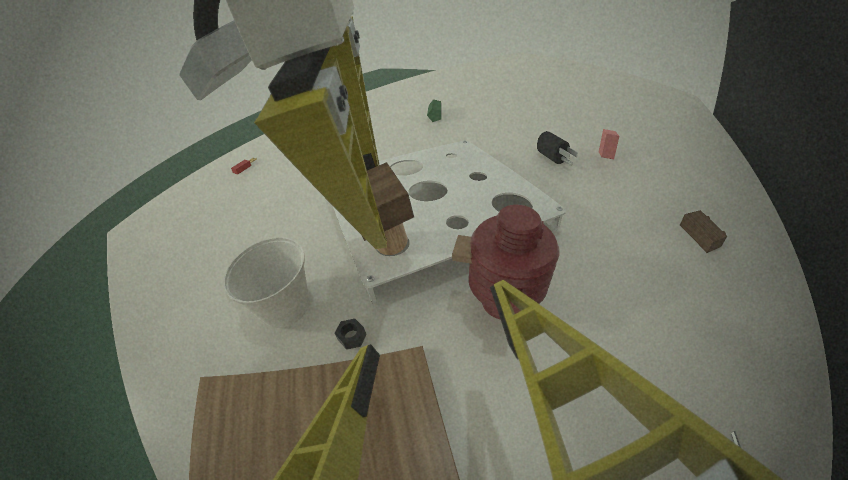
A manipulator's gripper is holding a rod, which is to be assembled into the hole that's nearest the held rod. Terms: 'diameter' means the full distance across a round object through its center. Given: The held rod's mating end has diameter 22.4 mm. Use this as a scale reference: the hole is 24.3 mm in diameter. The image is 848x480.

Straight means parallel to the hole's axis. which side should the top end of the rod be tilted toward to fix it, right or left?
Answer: right

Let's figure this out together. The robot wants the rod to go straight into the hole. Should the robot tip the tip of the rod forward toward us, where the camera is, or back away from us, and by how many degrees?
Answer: Forward toward us, 13 degrees.

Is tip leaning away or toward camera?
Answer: away
